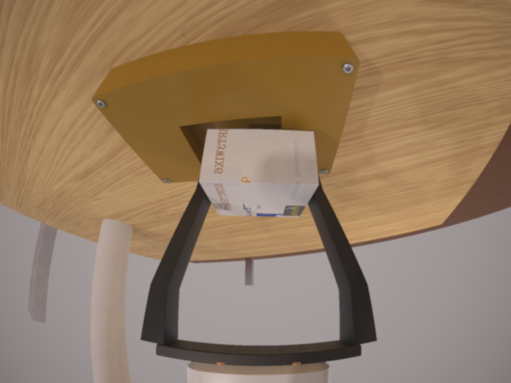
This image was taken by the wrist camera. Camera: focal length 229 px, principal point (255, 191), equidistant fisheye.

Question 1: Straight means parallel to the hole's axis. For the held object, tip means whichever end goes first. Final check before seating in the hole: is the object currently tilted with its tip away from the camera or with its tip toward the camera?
It is tilted with its tip 4.2° toward the camera.

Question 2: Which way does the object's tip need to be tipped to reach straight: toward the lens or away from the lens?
Away from the lens, by 4.2°.

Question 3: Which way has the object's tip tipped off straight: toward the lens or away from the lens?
Toward the lens, by 4.2°.

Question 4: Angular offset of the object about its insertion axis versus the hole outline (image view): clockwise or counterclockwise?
clockwise

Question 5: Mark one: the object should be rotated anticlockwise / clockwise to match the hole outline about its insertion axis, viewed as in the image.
anticlockwise

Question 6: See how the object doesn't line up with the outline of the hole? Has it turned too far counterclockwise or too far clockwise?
clockwise

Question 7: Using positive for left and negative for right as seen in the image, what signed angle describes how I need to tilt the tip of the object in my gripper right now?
1.7°

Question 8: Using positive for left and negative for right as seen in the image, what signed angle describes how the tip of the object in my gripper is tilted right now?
-1.7°

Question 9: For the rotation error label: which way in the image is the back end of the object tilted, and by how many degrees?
Left, 1.7°

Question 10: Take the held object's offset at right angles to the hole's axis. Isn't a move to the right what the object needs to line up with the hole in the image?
No

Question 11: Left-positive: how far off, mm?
-15 mm
